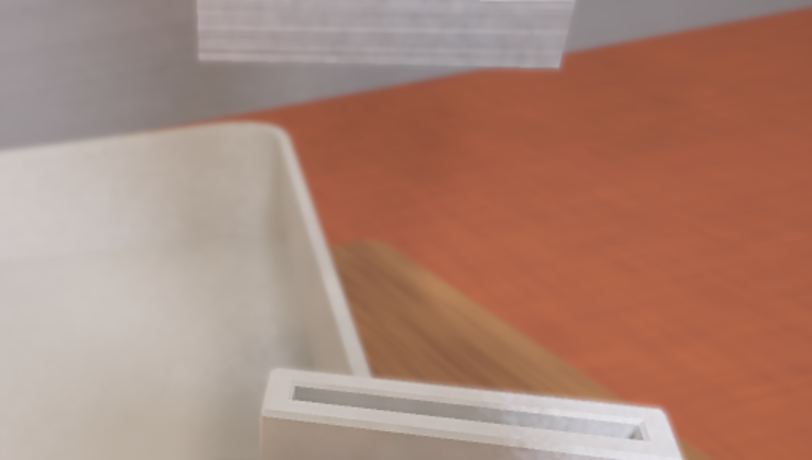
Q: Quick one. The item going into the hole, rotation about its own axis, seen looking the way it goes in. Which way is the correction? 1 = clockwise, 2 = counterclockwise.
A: 1
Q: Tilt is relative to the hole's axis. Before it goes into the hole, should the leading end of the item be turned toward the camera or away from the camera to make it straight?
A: toward
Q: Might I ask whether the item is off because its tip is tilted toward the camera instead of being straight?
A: No
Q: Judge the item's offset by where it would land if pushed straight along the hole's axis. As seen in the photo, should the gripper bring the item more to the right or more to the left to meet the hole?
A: It should bring it more to the right.
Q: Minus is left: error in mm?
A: -9 mm
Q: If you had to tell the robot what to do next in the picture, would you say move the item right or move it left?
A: I'd say move it right.
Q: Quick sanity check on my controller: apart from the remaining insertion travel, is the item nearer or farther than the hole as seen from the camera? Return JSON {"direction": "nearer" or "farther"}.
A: {"direction": "farther"}
